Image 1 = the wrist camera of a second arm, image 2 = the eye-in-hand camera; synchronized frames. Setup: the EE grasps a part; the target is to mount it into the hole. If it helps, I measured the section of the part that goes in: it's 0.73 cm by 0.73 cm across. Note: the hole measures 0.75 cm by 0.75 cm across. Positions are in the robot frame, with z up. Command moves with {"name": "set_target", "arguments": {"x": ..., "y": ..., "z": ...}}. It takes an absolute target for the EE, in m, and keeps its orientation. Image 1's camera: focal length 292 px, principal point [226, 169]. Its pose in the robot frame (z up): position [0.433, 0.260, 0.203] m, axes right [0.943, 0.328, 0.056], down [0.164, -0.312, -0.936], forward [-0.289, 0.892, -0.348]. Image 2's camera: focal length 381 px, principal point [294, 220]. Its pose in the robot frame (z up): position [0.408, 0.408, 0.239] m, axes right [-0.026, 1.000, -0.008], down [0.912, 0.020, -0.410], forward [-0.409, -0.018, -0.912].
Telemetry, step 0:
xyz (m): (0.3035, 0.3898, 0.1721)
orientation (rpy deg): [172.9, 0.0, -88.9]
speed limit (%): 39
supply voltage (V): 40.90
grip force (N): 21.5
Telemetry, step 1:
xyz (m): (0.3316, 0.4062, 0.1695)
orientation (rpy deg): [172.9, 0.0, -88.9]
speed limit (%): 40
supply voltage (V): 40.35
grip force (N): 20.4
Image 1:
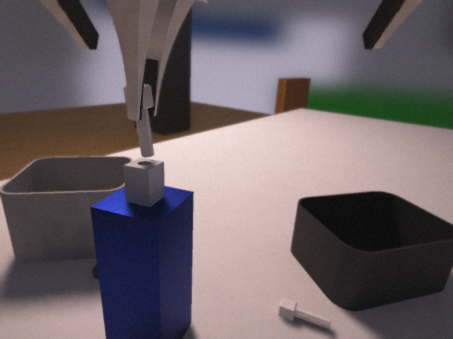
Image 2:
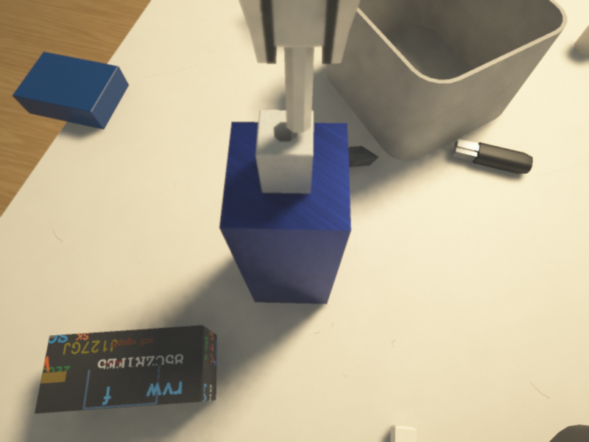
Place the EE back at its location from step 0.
{"name": "set_target", "arguments": {"x": 0.3035, "y": 0.3898, "z": 0.1721}}
